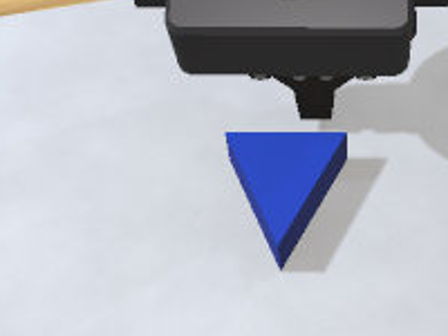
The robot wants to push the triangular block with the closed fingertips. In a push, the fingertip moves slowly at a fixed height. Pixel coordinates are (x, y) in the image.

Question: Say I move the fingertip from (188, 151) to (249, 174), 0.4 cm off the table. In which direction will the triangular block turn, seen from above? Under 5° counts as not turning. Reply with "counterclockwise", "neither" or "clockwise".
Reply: clockwise
